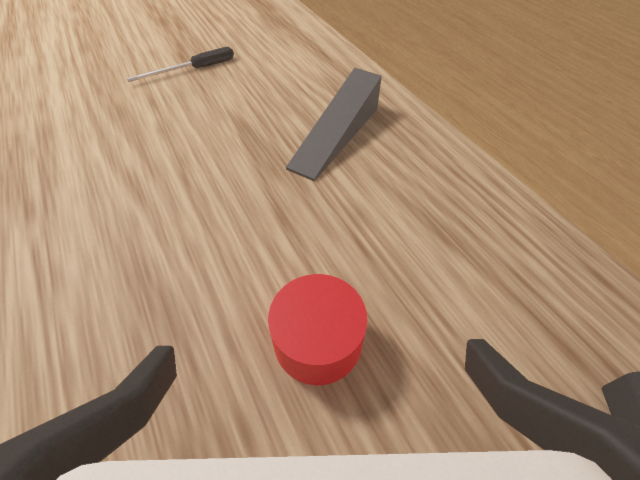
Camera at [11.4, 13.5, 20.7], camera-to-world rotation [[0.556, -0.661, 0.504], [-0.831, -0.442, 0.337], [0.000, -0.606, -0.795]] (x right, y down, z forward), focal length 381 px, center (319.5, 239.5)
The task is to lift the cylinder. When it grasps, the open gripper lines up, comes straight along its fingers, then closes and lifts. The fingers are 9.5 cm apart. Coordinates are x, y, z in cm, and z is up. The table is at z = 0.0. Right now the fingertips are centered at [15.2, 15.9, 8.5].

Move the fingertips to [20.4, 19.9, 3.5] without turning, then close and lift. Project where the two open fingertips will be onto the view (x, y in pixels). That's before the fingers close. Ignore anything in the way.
[225, 273] and [402, 270]

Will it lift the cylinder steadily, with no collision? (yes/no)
no
